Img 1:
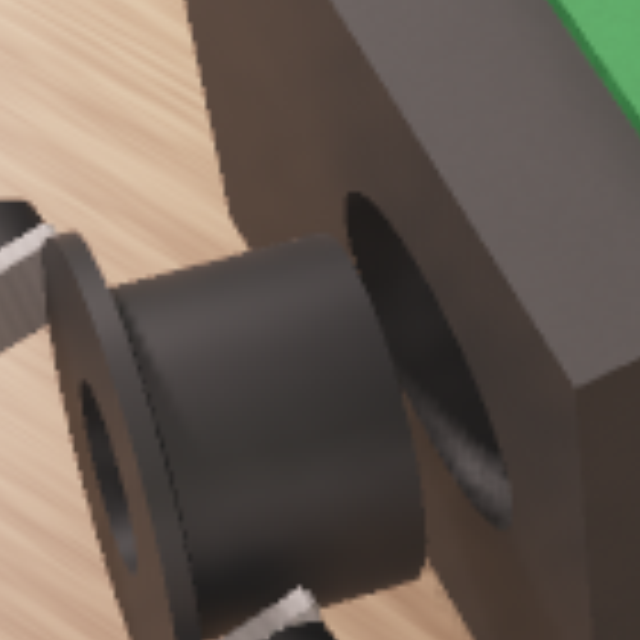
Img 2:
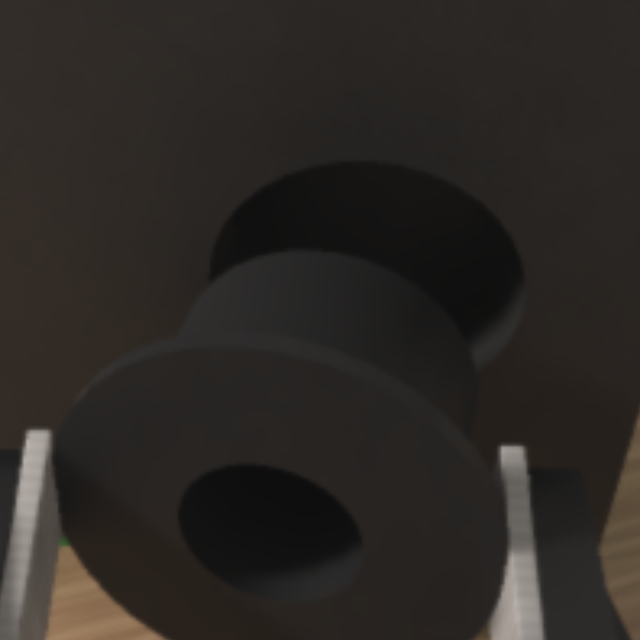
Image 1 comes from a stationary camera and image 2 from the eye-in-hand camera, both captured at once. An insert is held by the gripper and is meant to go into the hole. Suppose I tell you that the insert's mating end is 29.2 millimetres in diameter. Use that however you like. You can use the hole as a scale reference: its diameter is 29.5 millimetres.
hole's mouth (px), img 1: (426, 361)
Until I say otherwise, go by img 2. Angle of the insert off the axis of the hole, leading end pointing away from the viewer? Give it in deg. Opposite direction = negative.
6
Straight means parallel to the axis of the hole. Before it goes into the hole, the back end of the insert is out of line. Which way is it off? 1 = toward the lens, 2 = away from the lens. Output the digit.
1
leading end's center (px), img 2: (326, 380)
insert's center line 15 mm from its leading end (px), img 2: (287, 485)
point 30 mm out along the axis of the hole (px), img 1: (75, 524)
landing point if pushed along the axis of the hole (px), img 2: (330, 347)
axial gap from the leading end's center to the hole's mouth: 4.6 mm
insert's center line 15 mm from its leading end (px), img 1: (187, 456)
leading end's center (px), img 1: (366, 406)
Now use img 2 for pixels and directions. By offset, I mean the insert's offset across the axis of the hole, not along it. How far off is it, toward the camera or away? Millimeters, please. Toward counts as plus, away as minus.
-7.7 mm
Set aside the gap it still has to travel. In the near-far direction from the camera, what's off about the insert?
It's too far from the camera.
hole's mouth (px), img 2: (364, 292)
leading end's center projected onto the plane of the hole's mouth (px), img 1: (417, 382)
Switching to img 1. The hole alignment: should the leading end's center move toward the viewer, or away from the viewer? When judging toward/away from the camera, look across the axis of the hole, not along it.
toward
